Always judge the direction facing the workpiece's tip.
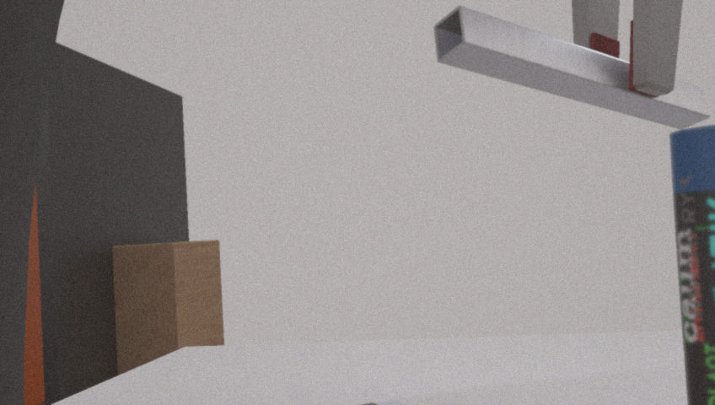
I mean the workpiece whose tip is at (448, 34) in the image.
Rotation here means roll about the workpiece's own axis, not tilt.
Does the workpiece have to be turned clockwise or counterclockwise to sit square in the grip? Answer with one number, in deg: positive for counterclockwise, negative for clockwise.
-14
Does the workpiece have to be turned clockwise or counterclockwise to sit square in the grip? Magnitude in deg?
14° clockwise
